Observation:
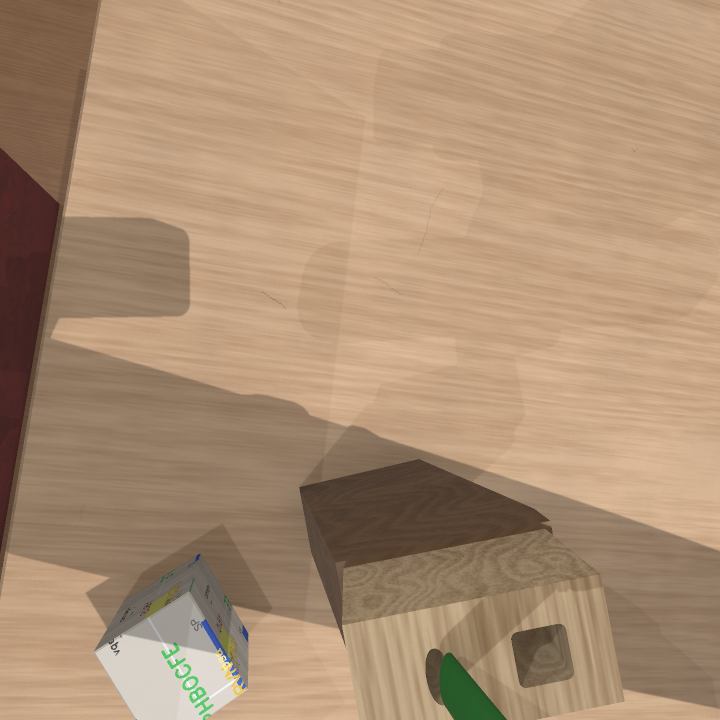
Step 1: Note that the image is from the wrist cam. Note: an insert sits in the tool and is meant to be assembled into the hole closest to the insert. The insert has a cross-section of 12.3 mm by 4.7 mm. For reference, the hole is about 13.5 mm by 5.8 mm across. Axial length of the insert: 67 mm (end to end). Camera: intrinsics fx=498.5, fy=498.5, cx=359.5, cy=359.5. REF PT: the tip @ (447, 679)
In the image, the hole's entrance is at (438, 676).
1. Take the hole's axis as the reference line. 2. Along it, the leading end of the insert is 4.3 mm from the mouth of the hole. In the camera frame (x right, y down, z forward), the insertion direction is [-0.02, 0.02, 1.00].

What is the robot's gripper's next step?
Tilt the insert's tail end 13° left, pivoting on its tip. Roll it 10° counterclockwise, as seen from its tail end. Shift the insert 2 mm left and 2 mm away from the camera. Then guide it straight in.
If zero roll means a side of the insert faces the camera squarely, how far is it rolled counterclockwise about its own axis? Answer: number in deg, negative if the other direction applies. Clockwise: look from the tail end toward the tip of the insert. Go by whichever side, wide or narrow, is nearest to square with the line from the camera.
-36
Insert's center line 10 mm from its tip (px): (468, 706)
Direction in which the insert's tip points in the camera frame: [-0.25, 0.06, 0.97]
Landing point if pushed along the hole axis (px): (444, 667)
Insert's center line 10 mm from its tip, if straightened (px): (457, 709)
